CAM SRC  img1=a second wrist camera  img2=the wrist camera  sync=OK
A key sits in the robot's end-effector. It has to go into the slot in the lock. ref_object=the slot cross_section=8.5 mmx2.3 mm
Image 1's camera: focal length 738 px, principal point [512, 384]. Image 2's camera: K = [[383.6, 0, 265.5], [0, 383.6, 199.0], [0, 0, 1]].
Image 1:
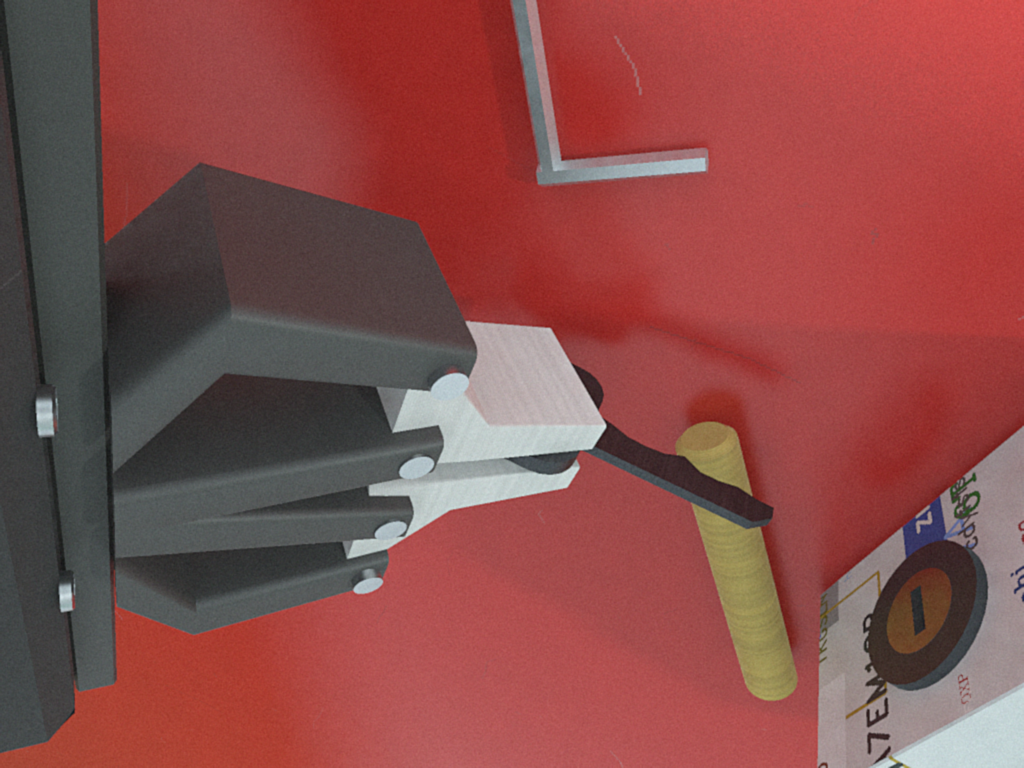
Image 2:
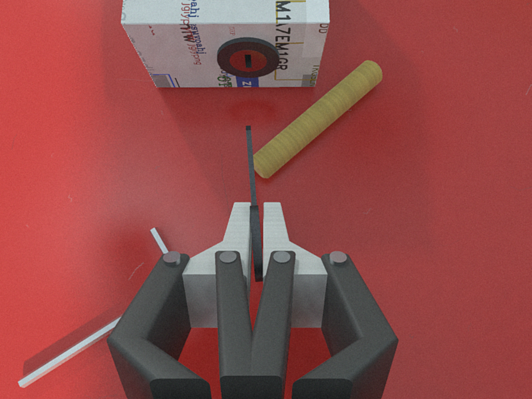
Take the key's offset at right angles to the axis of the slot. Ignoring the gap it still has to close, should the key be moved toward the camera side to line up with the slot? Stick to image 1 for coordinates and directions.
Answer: Yes
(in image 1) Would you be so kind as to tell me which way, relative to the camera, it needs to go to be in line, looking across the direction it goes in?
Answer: Toward the camera
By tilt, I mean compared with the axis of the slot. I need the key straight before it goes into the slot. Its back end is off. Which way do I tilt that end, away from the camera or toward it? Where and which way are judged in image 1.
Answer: Toward the camera.
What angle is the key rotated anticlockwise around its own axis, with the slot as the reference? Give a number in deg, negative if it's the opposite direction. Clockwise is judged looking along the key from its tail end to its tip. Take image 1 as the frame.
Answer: -0.4
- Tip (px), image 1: [770, 516]
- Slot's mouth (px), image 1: [918, 610]
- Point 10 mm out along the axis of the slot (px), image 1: [858, 578]
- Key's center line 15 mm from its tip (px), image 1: [681, 474]
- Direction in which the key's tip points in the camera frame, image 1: [0.90, 0.42, -0.11]
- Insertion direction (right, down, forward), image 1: [0.88, 0.47, -0.04]
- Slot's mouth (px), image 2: [248, 61]
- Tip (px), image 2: [248, 126]
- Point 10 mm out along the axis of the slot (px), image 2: [248, 85]
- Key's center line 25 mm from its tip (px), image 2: [253, 192]
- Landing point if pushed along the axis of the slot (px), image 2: [249, 65]
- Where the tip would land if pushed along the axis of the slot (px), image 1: [915, 594]
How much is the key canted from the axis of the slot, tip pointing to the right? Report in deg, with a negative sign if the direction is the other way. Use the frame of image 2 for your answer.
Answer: -4.7
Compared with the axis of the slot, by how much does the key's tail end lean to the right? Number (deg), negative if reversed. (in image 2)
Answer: 4.7
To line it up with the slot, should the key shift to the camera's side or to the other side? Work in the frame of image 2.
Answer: the camera's side
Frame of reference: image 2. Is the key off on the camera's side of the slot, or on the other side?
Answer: the other side
